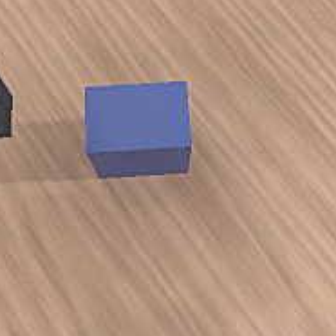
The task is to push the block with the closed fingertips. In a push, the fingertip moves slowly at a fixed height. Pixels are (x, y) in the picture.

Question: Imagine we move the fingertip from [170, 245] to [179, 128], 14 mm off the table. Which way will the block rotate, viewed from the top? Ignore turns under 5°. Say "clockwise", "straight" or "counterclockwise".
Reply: counterclockwise
